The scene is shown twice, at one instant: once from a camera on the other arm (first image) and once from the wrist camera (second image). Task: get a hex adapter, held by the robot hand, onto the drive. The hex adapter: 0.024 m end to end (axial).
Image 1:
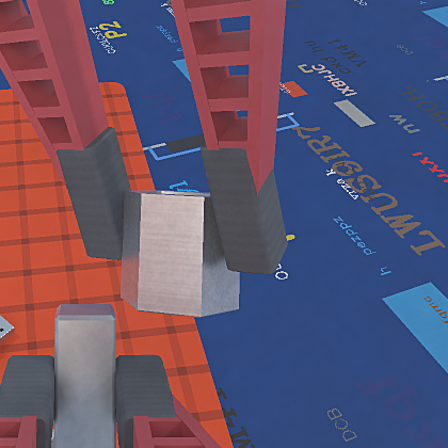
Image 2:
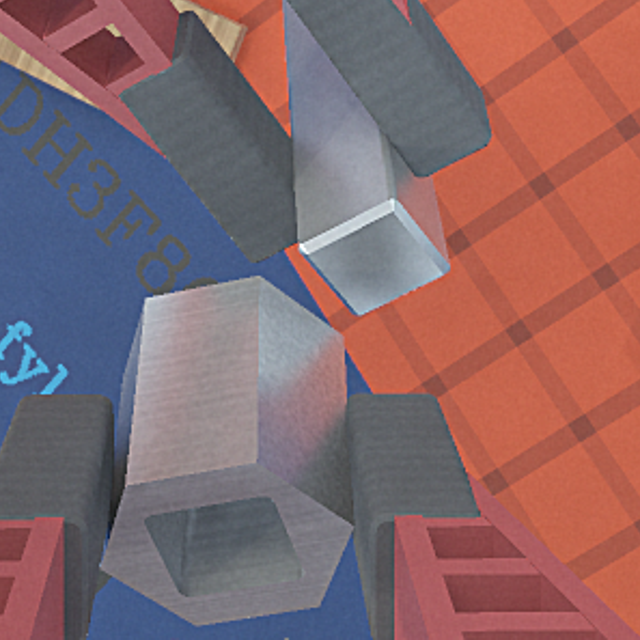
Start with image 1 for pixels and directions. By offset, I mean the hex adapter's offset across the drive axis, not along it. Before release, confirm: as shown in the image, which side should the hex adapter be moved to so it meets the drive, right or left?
Left
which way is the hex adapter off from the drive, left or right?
right
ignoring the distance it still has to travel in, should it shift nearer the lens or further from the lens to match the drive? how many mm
nearer the lens, 3.2 mm
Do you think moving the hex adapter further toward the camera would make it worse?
No
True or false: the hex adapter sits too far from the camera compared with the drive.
True
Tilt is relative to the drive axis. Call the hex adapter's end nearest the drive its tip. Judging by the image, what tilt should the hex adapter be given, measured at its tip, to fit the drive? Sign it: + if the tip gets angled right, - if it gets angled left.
2.3°
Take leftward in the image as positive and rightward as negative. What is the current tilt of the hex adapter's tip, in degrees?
2.3°
